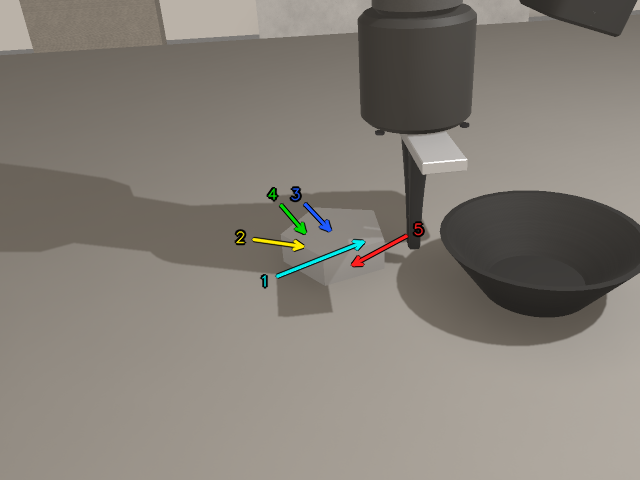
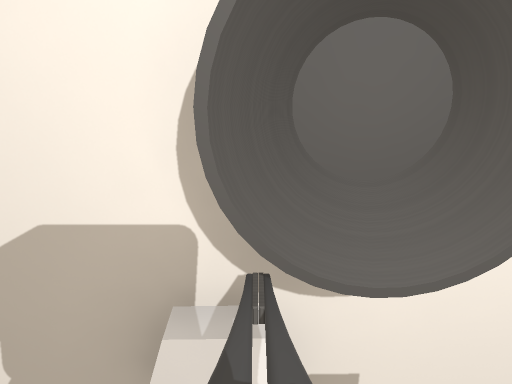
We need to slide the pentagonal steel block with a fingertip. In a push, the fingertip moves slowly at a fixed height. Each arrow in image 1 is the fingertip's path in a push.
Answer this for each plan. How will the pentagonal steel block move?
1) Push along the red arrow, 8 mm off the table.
It slides, and turns clockwise by about 35° (seen from above).
